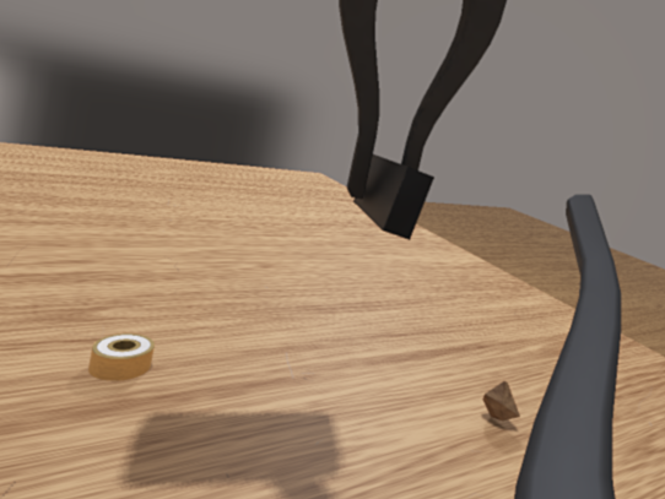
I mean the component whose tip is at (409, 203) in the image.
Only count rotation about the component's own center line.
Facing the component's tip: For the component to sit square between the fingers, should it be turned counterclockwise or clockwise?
counterclockwise
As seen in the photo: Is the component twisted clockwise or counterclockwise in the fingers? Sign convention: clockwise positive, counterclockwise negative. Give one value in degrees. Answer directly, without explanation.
11
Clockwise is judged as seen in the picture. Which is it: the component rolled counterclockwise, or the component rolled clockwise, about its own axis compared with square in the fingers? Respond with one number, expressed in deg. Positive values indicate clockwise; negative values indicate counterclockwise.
11
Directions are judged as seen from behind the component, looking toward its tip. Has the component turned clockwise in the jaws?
no
